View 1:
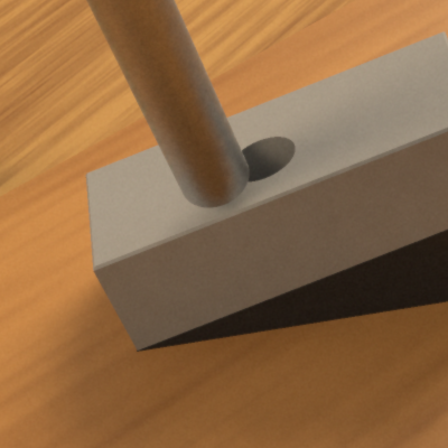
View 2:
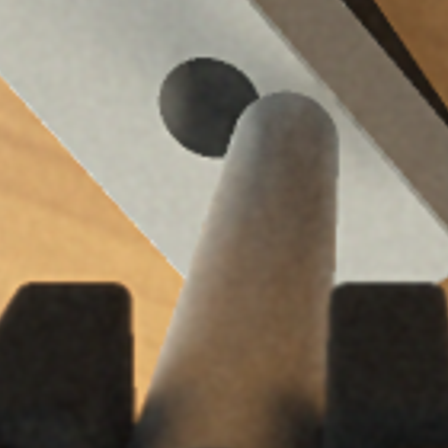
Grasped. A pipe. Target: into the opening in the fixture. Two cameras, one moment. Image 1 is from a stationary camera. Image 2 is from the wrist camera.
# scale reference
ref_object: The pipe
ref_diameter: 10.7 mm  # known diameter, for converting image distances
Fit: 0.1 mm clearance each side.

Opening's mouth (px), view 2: x=210, y=108
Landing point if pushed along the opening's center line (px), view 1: x=222, y=194
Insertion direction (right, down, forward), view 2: [0.22, -0.53, 0.82]
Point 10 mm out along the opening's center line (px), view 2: x=183, y=149
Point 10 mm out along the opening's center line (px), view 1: x=237, y=108
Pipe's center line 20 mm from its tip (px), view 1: x=177, y=98
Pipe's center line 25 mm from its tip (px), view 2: x=277, y=189

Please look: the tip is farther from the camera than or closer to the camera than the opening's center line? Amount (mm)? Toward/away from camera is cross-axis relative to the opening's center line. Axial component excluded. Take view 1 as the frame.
4.2 mm closer

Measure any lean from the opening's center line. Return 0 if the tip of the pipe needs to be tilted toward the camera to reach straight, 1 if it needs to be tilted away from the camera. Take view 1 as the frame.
0
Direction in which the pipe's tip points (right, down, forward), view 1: [0.20, 0.55, 0.81]
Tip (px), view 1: x=215, y=178
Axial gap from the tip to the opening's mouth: 3.2 mm
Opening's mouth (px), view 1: x=262, y=159

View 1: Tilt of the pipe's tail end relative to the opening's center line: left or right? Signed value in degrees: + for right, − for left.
1
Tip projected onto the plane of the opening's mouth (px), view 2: x=293, y=132
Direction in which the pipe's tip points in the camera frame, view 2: [0.00, -0.30, 0.95]
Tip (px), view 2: x=285, y=145
